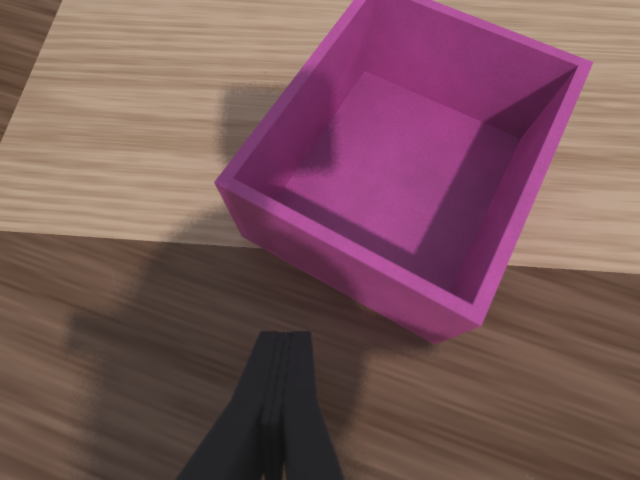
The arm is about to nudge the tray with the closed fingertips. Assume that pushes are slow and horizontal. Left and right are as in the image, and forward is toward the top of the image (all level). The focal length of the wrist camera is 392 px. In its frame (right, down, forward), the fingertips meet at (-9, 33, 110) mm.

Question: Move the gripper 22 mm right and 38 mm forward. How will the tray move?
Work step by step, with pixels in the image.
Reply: The push goes from (286, 357) to (360, 231).
In the image, it goes mostly up.
The center of mass is at (399, 164). Projected to the push's height, it's at (408, 141).
The push's line passes through the center of mass.
Pushing up, through the center of mass, slides it with almost no turn.
Answer: It slides along with almost no turn.

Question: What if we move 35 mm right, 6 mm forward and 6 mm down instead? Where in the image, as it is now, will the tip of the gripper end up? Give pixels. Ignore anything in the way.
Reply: (406, 339)

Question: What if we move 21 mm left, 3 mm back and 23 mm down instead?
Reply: (228, 373)

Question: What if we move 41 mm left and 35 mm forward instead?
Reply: (158, 242)
